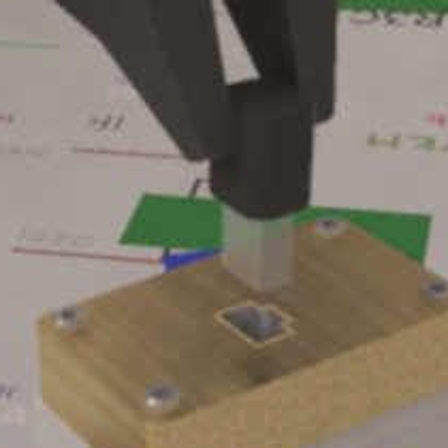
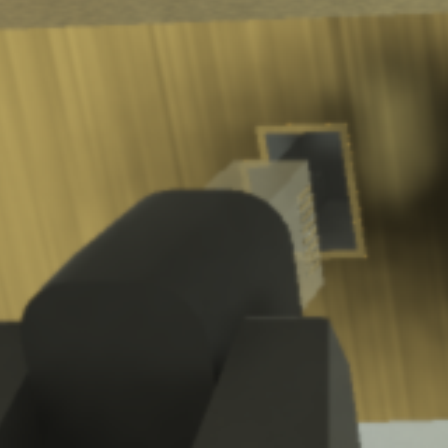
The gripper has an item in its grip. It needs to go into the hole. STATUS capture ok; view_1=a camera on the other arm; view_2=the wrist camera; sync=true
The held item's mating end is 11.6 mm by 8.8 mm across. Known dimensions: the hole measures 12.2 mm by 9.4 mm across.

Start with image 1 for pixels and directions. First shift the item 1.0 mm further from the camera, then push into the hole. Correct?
Yes. It's already straight, so go ahead.
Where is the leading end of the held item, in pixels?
(256, 275)
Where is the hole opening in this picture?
(253, 323)
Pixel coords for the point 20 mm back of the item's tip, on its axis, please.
(259, 171)
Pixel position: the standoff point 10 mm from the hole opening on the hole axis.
(254, 275)
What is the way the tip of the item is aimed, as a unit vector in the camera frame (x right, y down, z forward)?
[0.05, 0.83, 0.56]
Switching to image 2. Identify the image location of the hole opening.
(311, 192)
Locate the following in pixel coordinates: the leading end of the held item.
(279, 222)
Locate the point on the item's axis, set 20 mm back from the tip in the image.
(195, 313)
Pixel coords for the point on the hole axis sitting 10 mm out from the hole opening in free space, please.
(279, 229)
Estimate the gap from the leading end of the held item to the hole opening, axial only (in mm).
10.6
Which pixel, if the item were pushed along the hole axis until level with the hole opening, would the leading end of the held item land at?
(313, 183)
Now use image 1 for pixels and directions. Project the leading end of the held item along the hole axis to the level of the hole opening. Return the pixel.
(255, 326)
